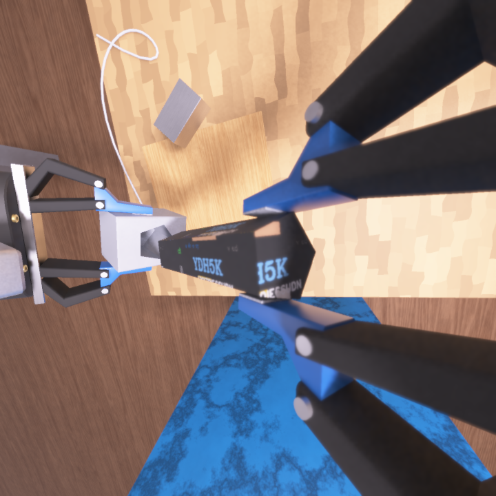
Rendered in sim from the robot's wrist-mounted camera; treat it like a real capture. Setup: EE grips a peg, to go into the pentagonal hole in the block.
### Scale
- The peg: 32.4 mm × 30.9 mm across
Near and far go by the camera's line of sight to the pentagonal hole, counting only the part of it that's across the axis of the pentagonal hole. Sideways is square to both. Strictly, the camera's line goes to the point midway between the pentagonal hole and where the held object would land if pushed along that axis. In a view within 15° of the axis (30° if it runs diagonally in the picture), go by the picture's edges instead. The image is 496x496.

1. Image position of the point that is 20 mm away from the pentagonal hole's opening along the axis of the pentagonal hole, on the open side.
(168, 250)
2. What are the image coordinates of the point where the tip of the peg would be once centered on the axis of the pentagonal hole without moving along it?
(173, 252)
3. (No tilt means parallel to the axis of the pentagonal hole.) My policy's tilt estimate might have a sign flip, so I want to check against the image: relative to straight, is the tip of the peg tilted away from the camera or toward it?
The tip is tilted away from the camera.
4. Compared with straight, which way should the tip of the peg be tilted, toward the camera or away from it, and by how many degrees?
Toward the camera, 19°
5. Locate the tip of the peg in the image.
(177, 251)
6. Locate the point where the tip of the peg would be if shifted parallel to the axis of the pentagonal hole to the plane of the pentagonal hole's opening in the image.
(161, 242)
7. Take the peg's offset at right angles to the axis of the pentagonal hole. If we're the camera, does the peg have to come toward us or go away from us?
toward us
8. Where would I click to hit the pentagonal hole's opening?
(157, 243)
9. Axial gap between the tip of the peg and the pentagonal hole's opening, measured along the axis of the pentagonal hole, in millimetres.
27.4 mm
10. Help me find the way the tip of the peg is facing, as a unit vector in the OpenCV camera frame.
[-0.61, 0.00, 0.79]
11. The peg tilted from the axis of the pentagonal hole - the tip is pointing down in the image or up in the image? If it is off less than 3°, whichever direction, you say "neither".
Down
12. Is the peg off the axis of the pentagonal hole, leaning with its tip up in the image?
No
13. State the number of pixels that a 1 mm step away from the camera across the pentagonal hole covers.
1.1
